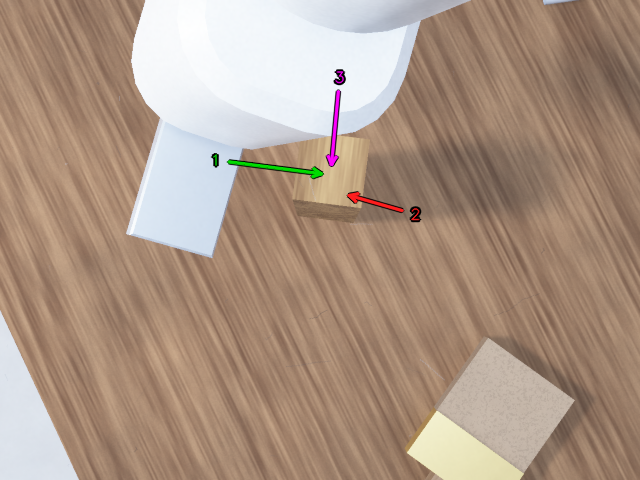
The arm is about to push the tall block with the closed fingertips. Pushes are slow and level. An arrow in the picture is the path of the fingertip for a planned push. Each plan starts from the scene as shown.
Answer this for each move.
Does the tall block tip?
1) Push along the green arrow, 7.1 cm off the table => Yes
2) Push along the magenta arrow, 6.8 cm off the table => Yes
